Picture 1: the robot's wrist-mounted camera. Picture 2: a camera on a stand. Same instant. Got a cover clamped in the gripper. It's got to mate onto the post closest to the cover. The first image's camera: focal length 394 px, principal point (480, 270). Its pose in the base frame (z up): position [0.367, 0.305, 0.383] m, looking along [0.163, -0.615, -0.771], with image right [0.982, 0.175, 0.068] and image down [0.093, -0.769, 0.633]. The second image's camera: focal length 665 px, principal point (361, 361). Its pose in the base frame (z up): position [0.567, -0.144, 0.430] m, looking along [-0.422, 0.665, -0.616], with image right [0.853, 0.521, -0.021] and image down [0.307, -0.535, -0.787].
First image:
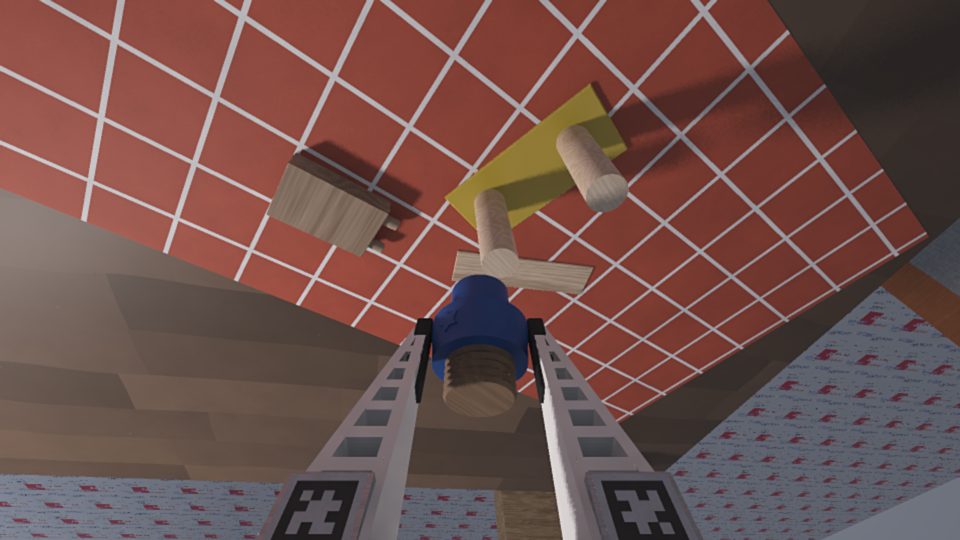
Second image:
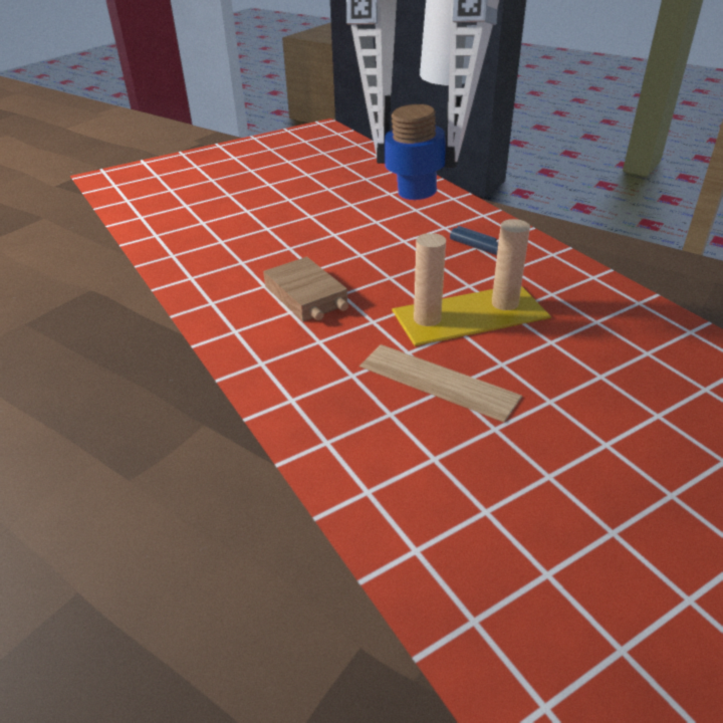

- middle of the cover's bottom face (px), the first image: (480, 294)
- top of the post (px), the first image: (500, 263)
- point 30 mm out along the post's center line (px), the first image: (507, 307)
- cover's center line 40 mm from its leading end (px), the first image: (480, 378)
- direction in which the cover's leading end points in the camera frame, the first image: [0.00, -0.68, 0.74]
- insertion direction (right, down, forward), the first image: [-0.07, -0.63, 0.77]
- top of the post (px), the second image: (431, 240)
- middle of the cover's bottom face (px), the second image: (417, 191)
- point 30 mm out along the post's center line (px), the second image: (433, 194)
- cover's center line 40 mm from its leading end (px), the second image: (413, 125)
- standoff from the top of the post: 28 mm
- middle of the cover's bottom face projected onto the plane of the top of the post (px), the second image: (416, 232)
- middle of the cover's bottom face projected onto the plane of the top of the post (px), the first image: (476, 254)

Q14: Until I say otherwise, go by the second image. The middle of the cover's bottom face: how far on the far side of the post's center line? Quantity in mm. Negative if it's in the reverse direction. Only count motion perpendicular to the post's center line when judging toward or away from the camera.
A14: 9

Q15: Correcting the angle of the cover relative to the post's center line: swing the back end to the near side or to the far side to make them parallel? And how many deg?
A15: far side, 2°

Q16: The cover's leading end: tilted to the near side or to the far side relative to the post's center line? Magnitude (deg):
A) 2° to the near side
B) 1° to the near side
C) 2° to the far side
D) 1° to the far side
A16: C

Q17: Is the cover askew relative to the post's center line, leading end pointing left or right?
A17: right

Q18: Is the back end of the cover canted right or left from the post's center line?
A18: left

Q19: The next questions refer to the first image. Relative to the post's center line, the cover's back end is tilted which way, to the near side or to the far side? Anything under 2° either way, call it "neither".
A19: far side
